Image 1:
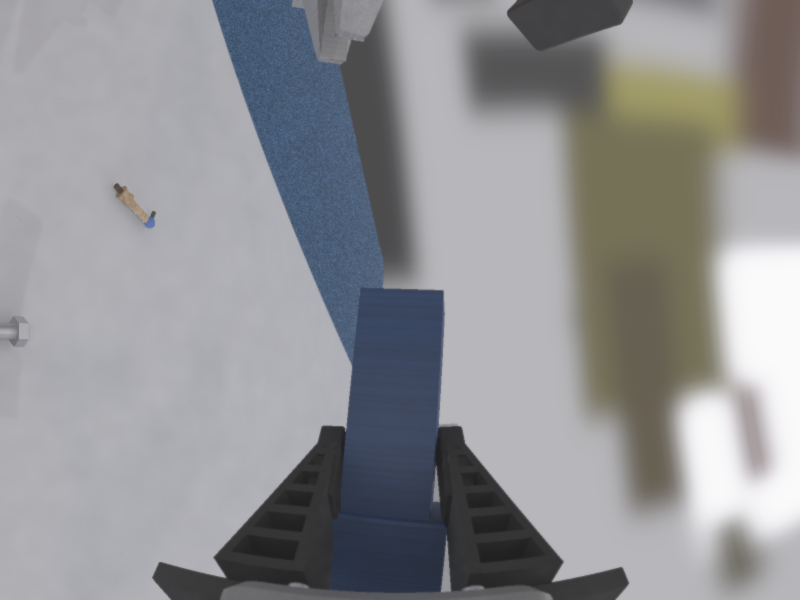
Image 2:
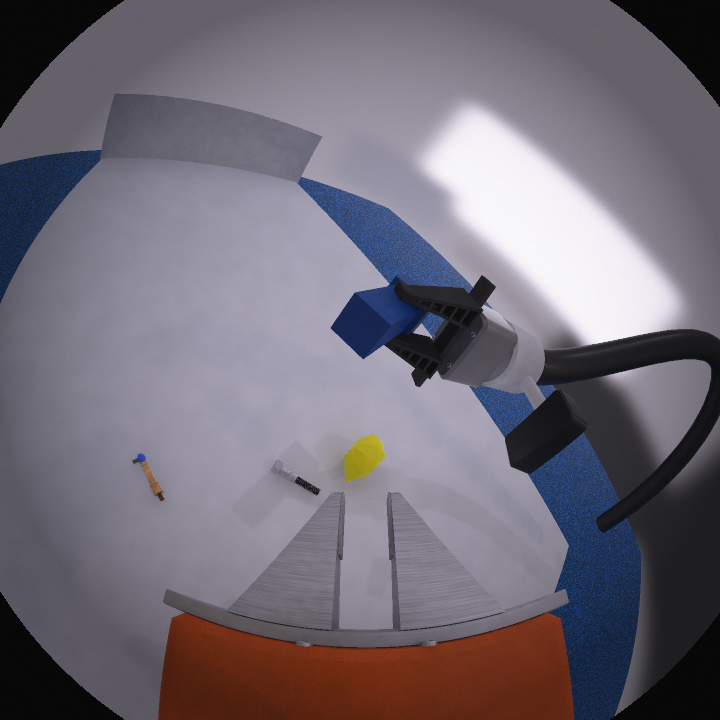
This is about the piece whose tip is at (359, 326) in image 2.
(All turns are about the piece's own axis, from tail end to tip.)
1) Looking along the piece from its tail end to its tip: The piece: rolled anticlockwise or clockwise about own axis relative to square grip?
Anticlockwise

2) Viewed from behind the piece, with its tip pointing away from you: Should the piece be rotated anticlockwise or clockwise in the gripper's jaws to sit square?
Clockwise

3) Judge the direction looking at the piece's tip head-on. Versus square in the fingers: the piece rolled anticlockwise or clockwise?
Clockwise
